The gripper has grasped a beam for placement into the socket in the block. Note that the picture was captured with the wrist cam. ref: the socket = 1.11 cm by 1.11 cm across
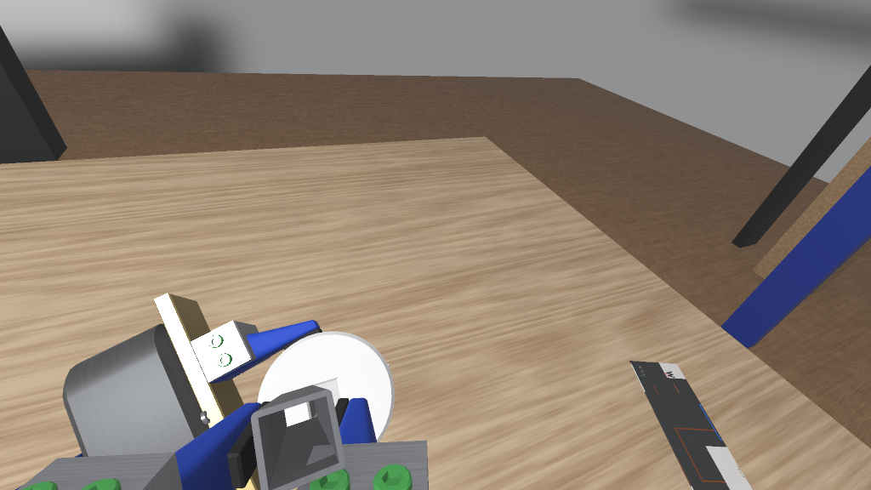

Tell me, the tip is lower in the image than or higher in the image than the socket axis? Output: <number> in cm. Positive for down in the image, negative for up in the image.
-0.08
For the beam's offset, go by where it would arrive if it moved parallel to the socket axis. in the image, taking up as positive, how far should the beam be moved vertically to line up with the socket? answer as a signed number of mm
-0.8 mm
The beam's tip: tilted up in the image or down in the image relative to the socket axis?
down
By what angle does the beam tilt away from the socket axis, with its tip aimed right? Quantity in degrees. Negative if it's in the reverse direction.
-7
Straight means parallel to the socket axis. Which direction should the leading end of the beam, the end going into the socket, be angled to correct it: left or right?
right
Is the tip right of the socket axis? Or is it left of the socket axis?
left
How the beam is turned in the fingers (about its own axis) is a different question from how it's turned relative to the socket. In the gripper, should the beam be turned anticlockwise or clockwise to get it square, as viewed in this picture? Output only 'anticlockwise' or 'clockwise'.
clockwise
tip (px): (299, 406)
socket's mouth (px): (324, 399)
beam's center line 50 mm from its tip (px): (299, 424)
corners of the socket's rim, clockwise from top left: (306, 388), (336, 379), (342, 410), (311, 420)
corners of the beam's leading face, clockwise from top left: (278, 395), (313, 384), (320, 418), (284, 430)
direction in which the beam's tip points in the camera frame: [-0.33, 0.34, 0.88]
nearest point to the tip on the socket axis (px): (318, 409)
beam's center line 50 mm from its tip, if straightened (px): (261, 445)
